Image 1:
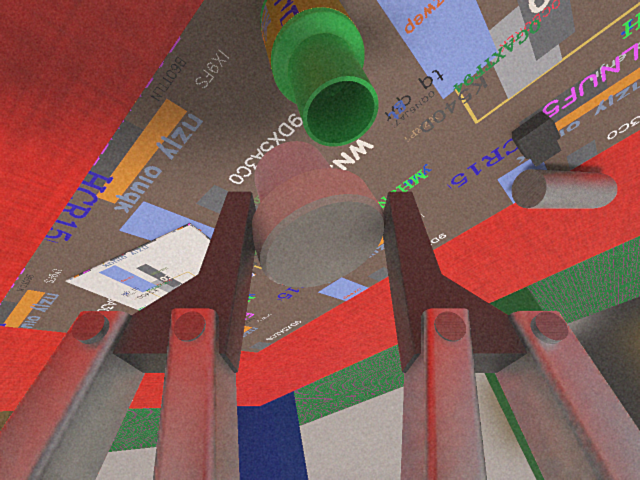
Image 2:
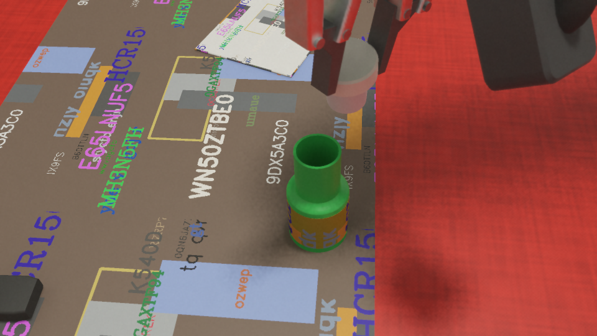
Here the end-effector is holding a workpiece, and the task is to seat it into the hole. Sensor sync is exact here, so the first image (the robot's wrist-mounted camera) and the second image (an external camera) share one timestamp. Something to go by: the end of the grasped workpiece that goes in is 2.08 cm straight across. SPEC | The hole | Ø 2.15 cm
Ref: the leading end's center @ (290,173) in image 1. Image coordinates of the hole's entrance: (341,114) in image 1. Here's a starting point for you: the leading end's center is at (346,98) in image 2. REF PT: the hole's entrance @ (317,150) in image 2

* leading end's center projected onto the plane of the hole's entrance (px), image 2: (345,131)
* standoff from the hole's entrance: 23 mm
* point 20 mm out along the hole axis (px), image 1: (359,156)
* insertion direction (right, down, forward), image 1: [-0.22, -0.79, 0.57]
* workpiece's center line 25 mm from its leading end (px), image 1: (323,241)
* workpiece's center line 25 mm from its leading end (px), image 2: (345,62)
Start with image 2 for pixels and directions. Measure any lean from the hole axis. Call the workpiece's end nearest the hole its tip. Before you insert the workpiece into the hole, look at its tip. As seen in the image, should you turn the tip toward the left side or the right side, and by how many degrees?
The left side, 3 degrees
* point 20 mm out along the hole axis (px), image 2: (316,121)
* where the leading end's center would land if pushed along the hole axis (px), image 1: (277,122)
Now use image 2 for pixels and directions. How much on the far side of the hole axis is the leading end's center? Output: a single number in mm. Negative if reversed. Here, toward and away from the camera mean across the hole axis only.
14
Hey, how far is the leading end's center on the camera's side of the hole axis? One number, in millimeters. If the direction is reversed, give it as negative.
-14
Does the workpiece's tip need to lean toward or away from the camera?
It needs to lean toward the camera.
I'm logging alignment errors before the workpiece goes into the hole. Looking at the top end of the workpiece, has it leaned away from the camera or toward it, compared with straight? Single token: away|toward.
toward
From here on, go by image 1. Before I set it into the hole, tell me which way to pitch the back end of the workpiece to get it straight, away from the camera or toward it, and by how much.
Away from the camera by 2°
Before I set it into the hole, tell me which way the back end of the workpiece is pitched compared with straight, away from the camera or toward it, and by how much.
Toward the camera by 2°
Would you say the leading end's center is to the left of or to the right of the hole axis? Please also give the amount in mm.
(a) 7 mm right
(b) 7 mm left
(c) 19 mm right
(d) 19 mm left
d
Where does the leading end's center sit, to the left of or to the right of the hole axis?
left
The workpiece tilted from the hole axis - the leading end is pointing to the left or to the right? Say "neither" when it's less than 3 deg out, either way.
left
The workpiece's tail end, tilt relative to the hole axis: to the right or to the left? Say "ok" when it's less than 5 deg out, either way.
right
